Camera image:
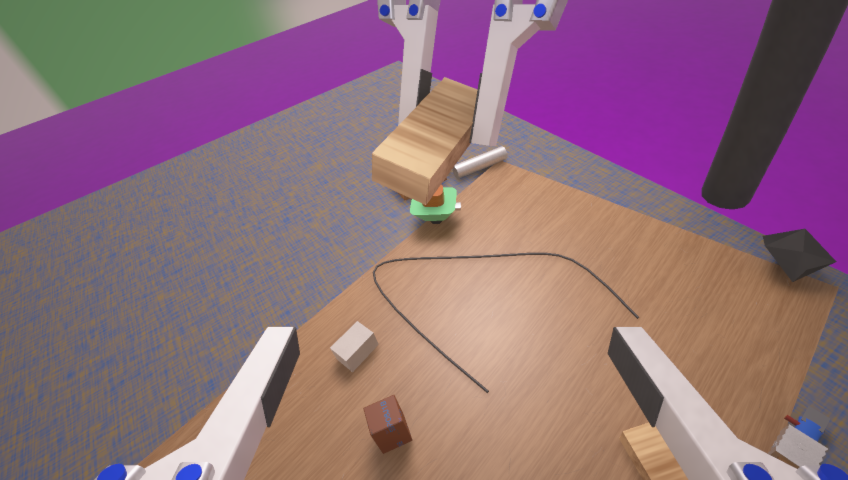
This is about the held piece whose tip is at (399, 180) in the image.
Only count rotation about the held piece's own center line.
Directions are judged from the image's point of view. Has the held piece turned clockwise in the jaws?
yes
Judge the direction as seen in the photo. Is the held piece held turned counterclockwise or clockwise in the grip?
clockwise
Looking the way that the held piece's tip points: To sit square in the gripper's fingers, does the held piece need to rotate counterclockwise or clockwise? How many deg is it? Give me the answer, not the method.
clockwise, 16.2°
